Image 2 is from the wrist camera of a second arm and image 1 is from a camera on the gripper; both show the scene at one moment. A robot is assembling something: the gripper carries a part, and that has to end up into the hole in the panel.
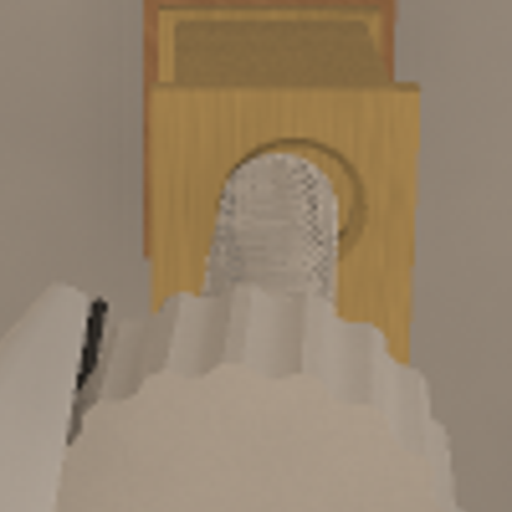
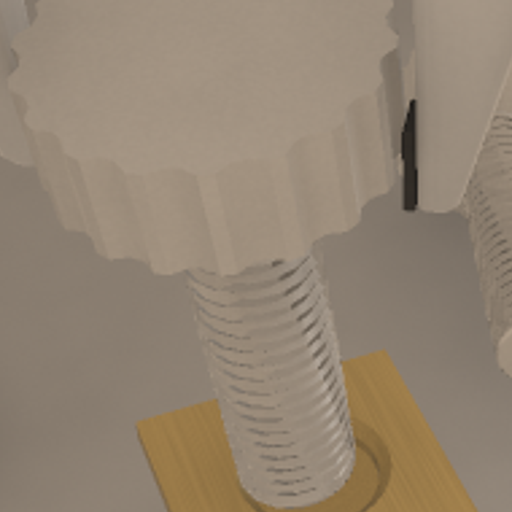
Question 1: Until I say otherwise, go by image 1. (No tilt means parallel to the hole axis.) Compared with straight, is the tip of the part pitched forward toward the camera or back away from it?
The tip is pitched forward toward the camera.
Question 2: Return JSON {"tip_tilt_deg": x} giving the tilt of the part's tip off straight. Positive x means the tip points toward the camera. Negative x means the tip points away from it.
{"tip_tilt_deg": 2}
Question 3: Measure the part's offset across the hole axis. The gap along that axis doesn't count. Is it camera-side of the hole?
Yes.
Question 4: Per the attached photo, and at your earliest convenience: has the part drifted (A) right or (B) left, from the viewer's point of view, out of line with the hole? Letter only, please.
B
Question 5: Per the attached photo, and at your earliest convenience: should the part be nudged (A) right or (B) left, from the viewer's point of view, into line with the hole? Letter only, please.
A
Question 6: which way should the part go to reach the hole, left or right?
right
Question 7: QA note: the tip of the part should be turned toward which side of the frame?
Left
